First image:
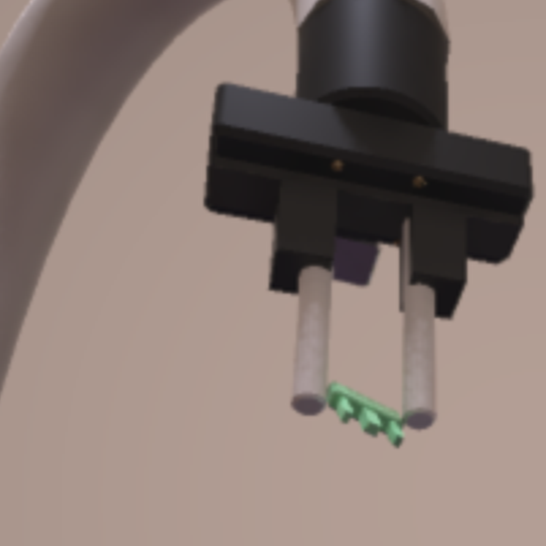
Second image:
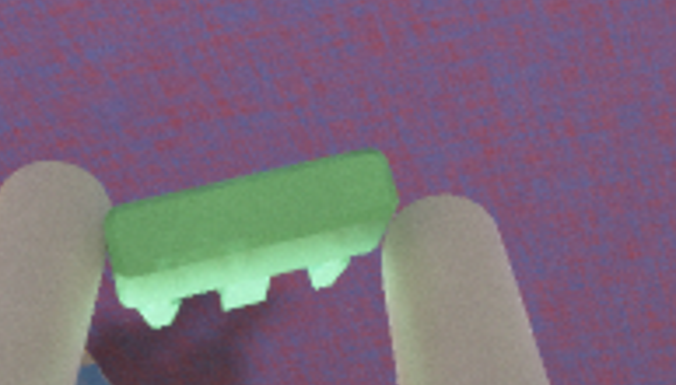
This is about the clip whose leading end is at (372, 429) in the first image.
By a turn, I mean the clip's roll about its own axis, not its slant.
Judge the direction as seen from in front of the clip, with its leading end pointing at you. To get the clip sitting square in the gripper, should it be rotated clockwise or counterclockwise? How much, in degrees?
18 degrees counterclockwise
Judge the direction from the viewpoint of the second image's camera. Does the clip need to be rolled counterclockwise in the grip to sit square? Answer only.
no
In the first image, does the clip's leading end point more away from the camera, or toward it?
toward
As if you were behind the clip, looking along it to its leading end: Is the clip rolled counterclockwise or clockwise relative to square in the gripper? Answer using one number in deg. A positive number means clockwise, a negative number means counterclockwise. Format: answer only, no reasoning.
-18
